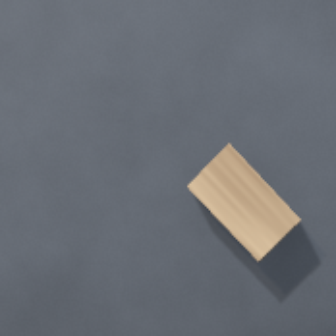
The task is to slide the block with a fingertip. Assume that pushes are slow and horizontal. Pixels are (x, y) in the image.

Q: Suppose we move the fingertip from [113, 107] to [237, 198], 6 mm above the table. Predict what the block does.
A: It slides along with almost no turn.

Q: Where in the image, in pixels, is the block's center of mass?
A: [244, 204]

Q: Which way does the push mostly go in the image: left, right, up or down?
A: right
